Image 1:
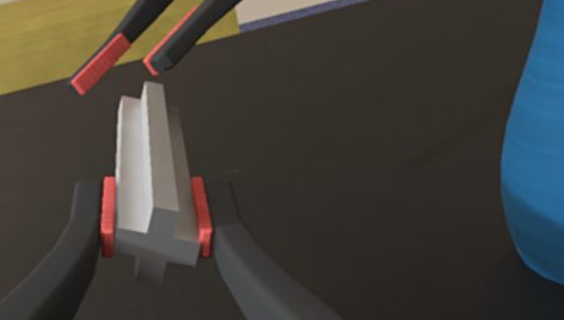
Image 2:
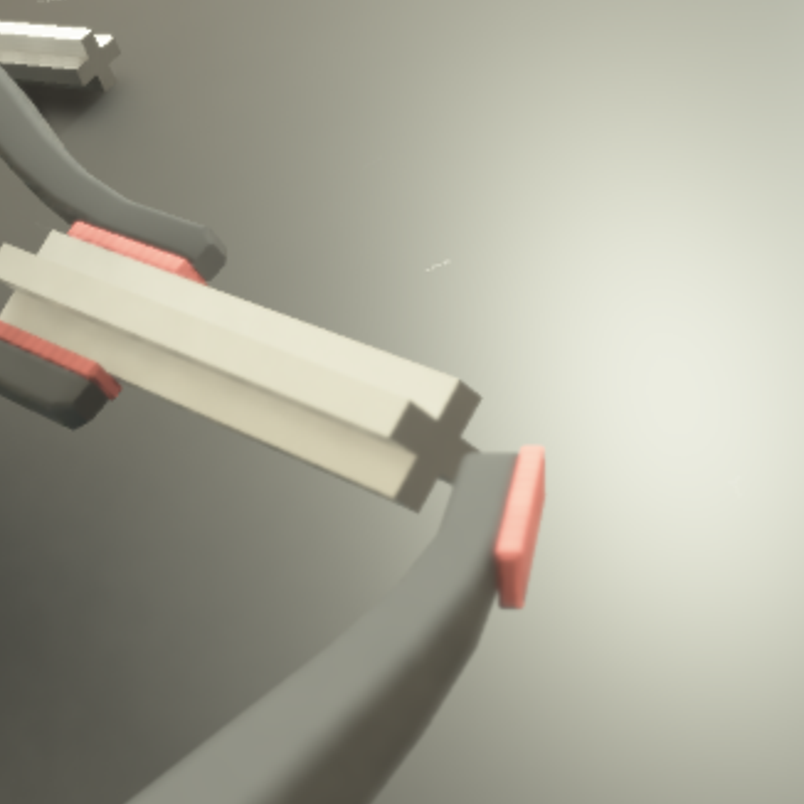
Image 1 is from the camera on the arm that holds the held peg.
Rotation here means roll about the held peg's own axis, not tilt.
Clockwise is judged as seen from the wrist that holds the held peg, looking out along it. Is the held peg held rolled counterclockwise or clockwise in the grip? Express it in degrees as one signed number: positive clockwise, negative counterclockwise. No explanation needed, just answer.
12

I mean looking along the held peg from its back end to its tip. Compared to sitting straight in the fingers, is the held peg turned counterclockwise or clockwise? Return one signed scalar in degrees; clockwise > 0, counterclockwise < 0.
12

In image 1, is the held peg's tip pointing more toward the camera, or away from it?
Away
